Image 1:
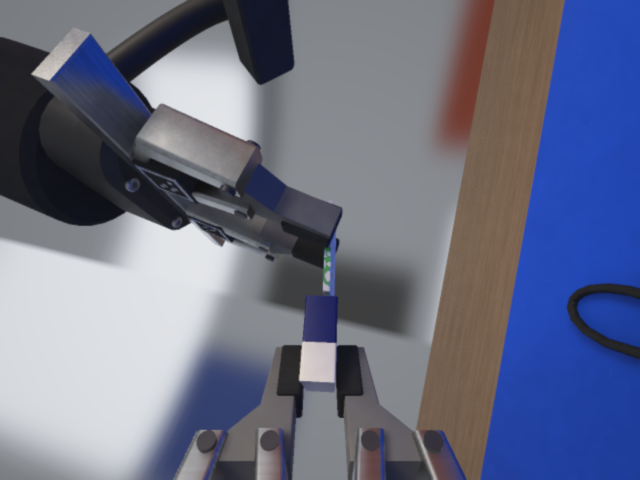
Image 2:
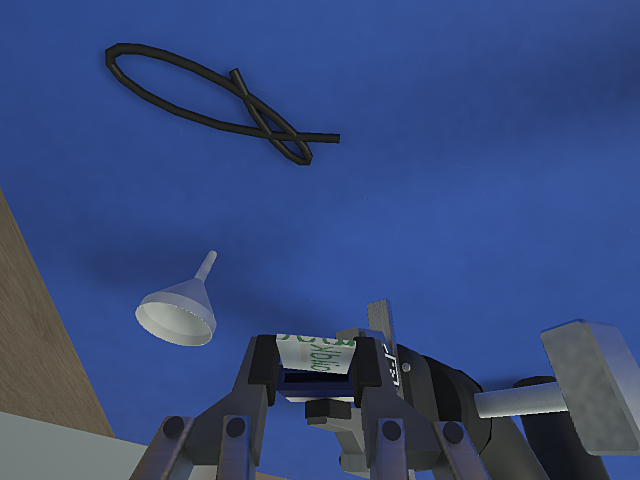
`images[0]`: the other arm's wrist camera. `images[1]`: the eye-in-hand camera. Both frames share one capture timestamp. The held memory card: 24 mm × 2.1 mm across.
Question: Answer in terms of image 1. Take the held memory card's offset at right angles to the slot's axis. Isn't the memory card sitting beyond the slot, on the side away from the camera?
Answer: No

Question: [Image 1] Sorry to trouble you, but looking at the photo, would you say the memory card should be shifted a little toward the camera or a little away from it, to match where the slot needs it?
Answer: away

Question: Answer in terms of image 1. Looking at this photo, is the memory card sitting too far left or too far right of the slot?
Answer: It's sitting too far right.

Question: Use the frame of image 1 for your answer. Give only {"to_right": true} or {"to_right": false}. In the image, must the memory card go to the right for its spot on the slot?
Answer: {"to_right": false}

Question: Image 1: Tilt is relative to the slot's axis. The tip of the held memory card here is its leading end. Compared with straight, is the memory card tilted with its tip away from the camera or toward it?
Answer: It's tilted with its tip away from the camera.

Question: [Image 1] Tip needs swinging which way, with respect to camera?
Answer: Toward the camera.

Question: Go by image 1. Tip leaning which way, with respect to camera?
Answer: Away from the camera.
